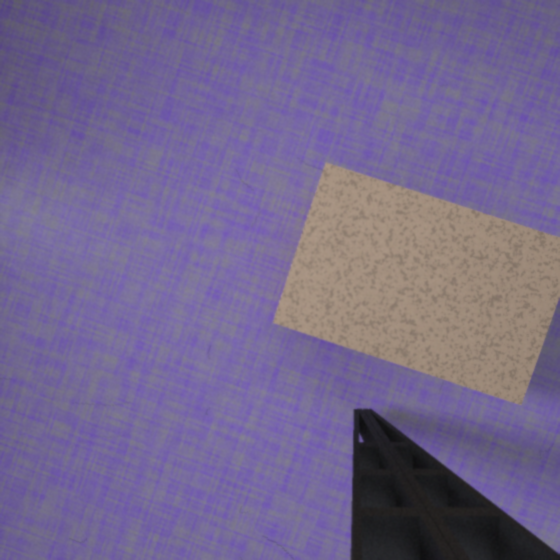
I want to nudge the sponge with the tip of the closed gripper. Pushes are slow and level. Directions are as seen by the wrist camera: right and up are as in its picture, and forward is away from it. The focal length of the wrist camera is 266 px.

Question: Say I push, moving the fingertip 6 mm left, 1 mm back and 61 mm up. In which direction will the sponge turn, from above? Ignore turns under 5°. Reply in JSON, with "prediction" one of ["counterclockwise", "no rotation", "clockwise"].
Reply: {"prediction": "clockwise"}

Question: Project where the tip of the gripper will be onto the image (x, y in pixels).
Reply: (349, 278)

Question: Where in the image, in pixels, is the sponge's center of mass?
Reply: (406, 282)

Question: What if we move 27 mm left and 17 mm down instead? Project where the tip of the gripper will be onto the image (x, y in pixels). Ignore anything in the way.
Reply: (301, 457)

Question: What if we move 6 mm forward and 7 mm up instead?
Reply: (358, 395)

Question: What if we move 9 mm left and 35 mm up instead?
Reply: (342, 337)
